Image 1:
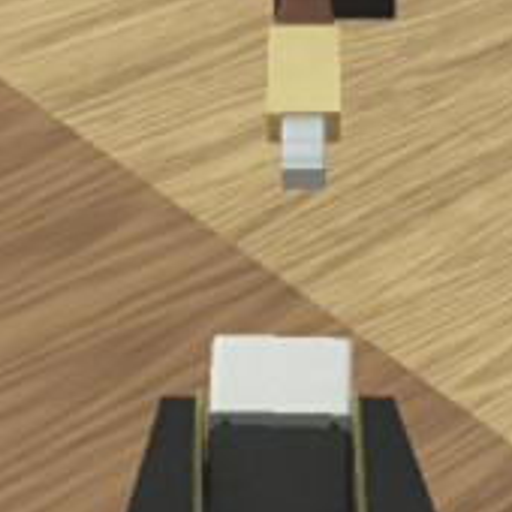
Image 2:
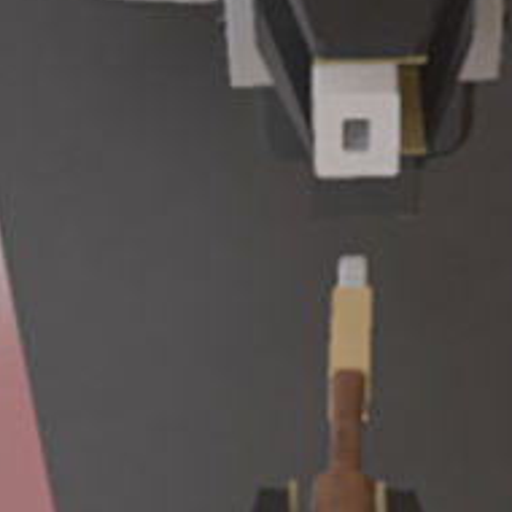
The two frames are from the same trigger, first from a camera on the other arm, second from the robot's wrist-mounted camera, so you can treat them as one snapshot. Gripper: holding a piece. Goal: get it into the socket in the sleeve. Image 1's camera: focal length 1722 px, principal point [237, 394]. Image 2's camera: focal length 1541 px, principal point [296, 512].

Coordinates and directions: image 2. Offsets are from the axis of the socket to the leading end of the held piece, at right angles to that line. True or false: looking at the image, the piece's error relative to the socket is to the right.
False
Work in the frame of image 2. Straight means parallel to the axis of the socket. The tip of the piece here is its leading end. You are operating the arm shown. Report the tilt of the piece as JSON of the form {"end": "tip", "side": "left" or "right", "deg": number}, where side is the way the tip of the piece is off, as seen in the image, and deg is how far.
{"end": "tip", "side": "right", "deg": 2}
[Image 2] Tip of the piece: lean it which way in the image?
Left
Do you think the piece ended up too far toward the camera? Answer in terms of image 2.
No
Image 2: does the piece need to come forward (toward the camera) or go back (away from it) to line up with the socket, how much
forward, 1.6 mm
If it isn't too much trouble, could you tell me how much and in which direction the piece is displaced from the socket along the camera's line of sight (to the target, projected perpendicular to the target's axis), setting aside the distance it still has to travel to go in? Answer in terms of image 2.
1.6 mm away from the camera
